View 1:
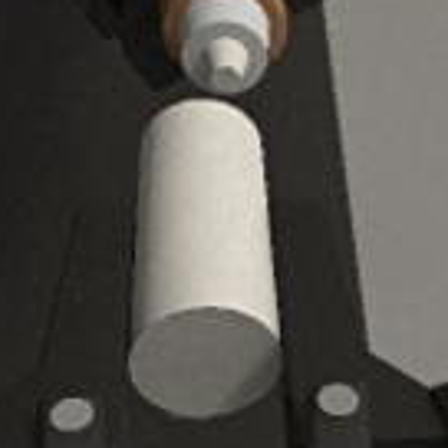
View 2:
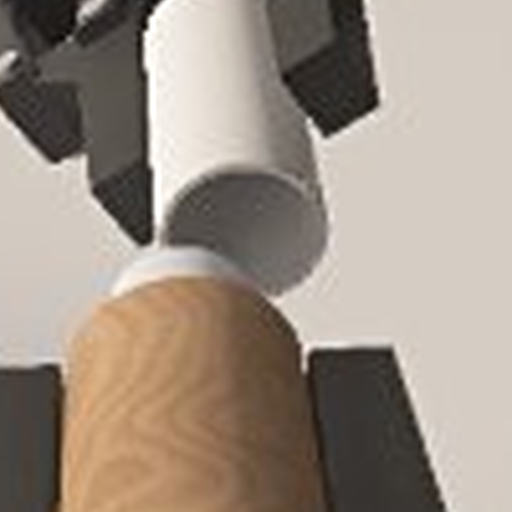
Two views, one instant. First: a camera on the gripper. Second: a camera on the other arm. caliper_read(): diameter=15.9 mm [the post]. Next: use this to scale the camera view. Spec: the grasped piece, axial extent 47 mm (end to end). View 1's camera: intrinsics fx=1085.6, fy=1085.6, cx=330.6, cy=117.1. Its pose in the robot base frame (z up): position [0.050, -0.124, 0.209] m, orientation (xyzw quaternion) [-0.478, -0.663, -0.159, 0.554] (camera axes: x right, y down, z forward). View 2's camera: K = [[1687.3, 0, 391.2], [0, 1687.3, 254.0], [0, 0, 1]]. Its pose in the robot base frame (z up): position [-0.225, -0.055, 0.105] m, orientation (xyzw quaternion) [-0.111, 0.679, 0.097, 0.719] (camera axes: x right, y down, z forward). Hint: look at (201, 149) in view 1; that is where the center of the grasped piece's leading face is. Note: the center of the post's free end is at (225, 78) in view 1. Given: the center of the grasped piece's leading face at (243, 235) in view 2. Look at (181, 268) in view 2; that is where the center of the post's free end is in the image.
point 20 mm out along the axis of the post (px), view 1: (228, 148)
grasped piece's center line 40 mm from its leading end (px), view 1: (205, 326)
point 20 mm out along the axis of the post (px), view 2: (175, 167)
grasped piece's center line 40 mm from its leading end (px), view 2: (221, 66)
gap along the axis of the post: 10.6 mm
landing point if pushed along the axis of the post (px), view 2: (249, 291)
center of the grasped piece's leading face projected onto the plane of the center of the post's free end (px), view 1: (201, 112)
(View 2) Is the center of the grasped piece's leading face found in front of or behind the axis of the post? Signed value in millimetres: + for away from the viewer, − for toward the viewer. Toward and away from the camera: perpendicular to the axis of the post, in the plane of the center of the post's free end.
3.6
